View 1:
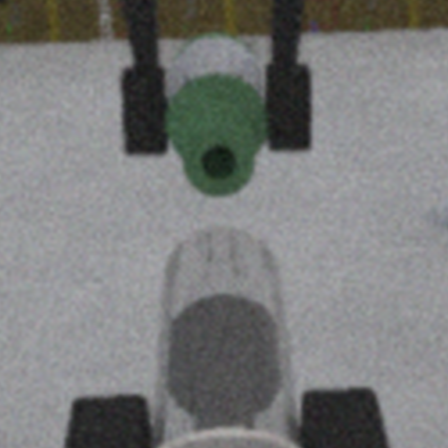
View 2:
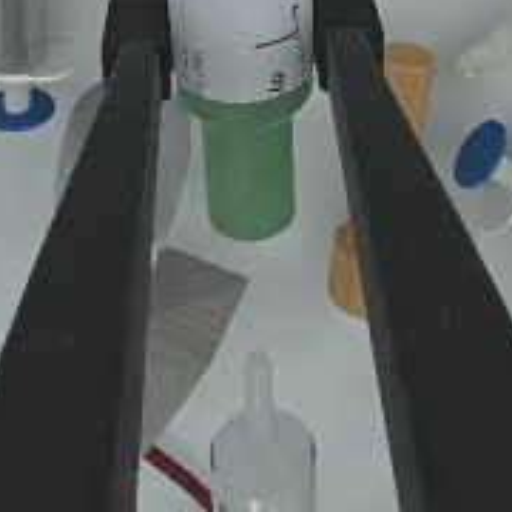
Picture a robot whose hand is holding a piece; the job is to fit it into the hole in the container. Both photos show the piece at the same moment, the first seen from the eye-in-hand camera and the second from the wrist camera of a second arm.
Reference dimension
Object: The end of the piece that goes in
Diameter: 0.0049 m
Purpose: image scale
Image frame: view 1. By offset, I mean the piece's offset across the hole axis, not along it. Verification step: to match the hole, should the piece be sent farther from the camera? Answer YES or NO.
NO

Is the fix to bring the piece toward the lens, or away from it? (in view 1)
Toward the lens, 1.9 mm.

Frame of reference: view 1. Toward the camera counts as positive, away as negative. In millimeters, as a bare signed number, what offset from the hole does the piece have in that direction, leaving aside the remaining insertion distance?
-1.9
